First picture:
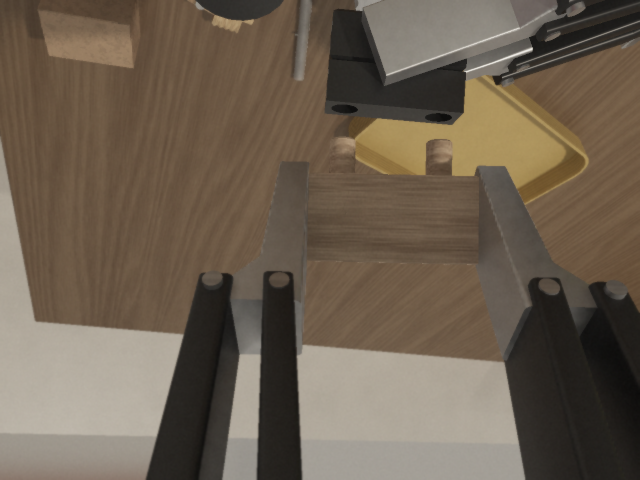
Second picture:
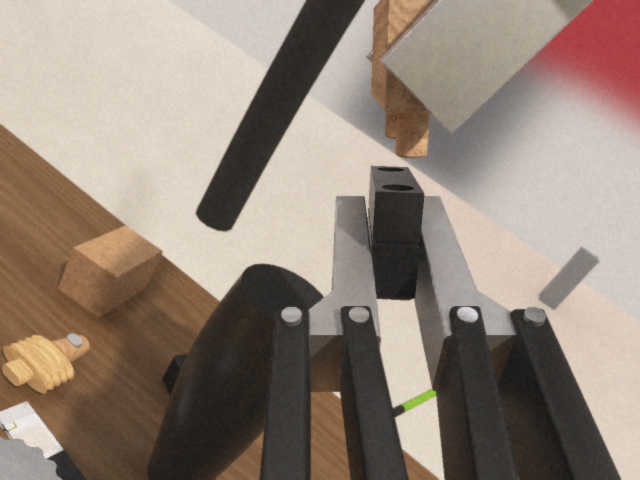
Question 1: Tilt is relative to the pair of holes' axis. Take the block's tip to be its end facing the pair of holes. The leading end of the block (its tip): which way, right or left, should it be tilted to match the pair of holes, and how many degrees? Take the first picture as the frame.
Right, 3.1°

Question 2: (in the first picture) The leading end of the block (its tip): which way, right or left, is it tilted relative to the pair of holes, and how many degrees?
Left, 3.1°

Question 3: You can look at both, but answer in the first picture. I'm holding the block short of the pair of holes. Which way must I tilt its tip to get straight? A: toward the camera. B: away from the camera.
B

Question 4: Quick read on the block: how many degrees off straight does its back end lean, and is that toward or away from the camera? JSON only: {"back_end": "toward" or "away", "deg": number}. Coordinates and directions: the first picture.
{"back_end": "away", "deg": 2.2}

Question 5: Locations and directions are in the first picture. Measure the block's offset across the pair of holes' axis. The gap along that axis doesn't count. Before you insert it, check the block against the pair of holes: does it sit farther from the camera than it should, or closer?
Closer

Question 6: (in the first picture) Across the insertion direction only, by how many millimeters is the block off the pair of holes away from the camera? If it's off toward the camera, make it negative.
-2.1 mm
